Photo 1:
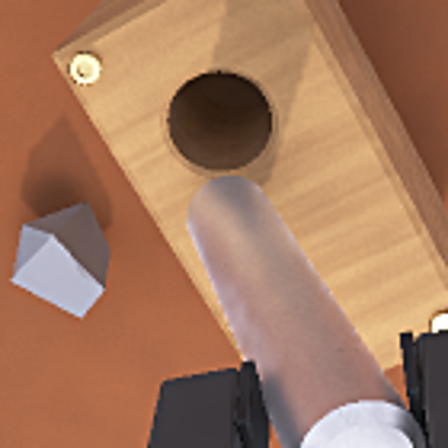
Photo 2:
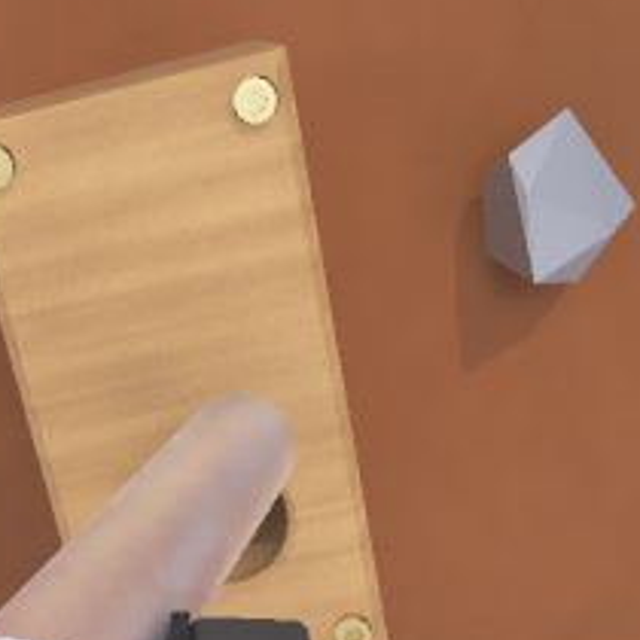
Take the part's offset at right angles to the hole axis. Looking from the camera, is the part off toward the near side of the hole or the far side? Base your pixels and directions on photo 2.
Near side
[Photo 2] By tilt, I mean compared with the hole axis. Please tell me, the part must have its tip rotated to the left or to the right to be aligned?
To the left.
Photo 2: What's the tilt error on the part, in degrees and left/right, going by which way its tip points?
14.1° right
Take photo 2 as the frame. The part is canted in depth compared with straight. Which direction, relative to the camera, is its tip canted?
Away from the camera
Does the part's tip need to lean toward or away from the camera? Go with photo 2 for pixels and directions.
It needs to lean toward the camera.
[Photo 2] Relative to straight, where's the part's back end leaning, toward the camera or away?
It's leaning toward the camera.
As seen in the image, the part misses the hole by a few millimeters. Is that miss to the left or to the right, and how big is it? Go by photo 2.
To the right, 5 mm
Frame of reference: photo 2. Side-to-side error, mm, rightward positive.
5 mm
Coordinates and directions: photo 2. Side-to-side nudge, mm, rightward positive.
-5 mm
